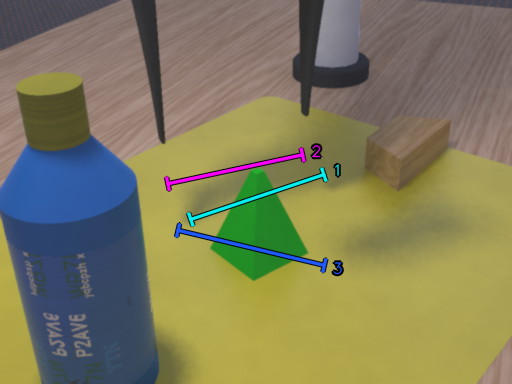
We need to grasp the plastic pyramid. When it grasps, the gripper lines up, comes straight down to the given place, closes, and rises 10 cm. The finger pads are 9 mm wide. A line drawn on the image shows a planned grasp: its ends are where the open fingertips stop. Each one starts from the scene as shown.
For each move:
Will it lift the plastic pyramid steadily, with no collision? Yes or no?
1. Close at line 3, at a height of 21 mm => No
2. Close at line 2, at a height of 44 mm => No
